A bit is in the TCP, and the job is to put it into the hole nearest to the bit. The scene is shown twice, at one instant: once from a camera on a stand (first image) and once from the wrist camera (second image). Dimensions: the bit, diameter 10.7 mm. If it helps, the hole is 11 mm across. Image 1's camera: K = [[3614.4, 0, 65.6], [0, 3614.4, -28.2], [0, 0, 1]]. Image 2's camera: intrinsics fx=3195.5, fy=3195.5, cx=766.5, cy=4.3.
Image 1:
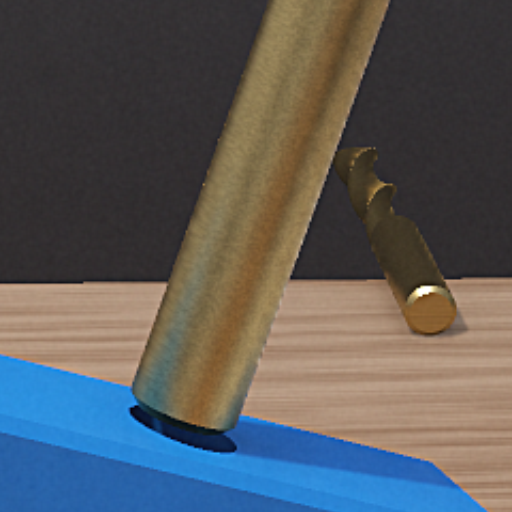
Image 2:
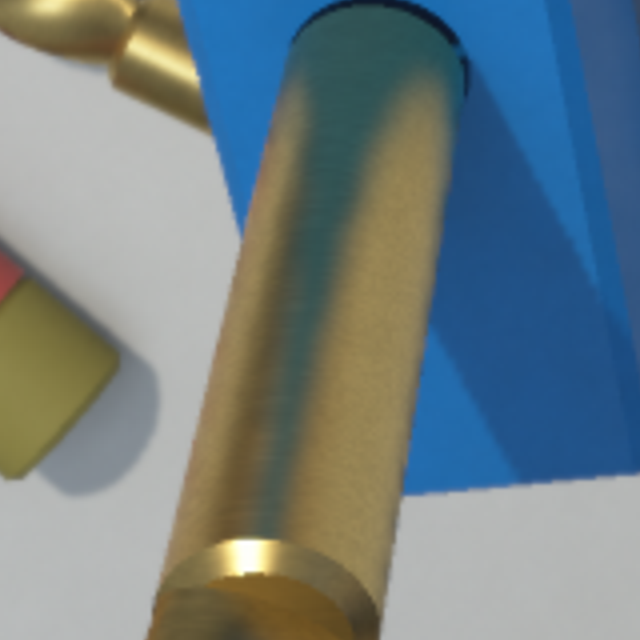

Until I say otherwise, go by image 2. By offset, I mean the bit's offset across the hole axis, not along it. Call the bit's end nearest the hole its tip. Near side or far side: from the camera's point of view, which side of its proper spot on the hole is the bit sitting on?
Near side
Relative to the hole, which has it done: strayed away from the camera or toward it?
toward
